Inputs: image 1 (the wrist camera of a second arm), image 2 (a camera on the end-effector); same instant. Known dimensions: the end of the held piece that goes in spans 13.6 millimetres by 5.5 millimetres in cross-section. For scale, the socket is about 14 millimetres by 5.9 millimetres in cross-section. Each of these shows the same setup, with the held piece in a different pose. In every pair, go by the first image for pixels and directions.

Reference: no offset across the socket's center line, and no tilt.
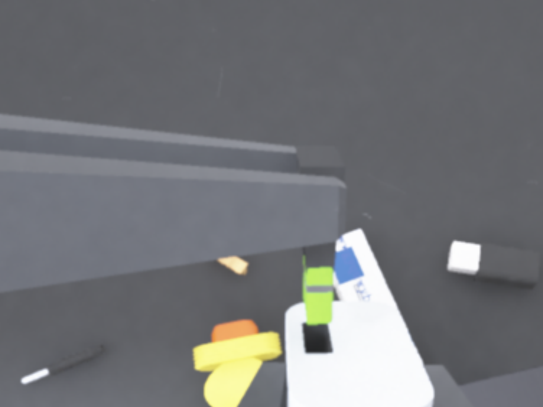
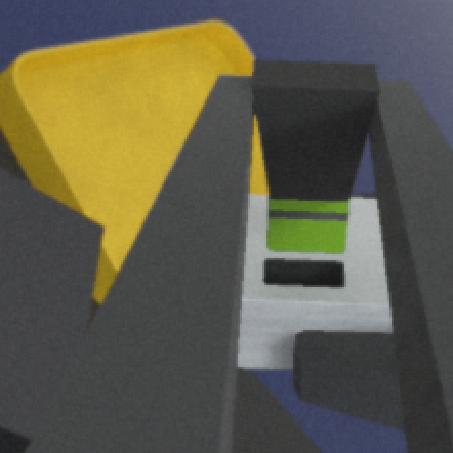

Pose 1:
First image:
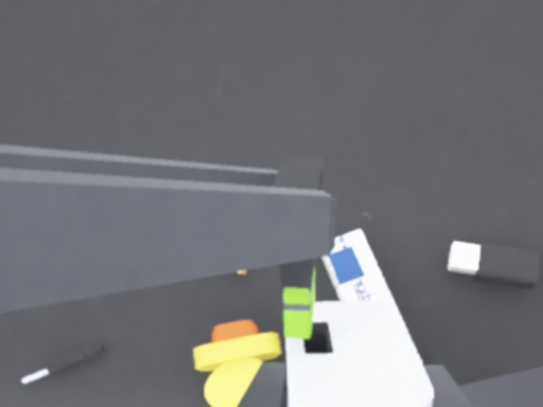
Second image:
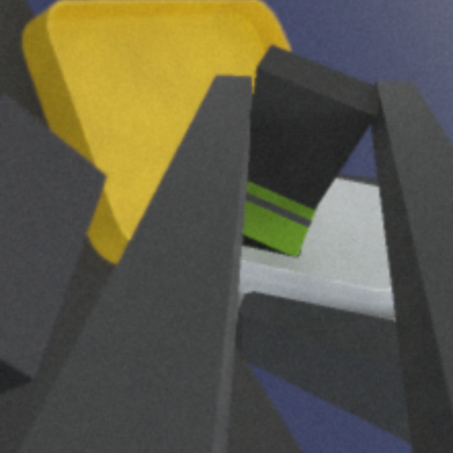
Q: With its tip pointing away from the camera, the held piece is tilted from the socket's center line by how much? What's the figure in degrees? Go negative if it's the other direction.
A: +8
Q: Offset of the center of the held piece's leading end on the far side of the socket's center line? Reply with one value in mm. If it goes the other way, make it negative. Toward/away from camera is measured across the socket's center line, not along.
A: -0.7
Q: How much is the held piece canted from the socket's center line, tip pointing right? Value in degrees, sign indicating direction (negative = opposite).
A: 0
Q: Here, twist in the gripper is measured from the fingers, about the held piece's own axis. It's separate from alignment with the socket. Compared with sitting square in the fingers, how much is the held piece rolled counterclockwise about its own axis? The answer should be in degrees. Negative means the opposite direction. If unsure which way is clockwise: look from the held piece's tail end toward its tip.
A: -16
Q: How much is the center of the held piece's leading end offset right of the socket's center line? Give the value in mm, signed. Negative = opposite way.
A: -3.7
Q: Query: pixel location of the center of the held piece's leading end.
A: [300, 319]
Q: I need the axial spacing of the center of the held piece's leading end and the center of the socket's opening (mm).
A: 4.7

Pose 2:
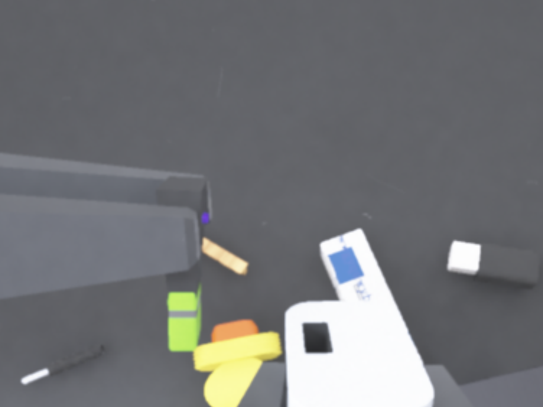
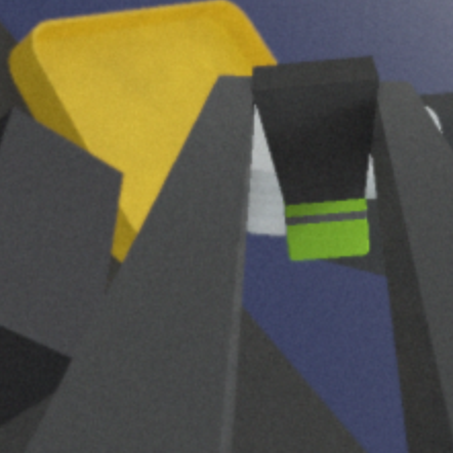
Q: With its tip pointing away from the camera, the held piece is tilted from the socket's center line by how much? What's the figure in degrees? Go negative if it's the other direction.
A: -7
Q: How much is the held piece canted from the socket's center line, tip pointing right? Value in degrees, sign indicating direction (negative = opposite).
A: -4
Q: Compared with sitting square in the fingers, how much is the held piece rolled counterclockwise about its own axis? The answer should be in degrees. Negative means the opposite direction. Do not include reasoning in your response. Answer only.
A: +2
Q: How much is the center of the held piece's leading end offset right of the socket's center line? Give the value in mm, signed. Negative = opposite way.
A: -28.7
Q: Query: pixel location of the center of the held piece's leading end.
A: [186, 338]
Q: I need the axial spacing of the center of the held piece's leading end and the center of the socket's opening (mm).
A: 1.3
